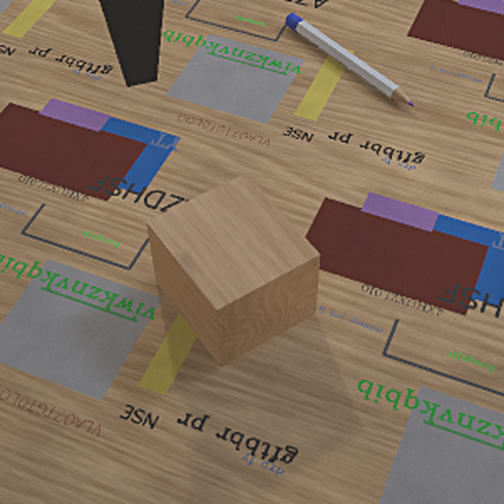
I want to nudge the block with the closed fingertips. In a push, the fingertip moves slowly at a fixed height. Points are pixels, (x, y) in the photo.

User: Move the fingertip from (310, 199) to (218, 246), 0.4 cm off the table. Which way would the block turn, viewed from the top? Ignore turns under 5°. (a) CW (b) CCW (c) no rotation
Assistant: b
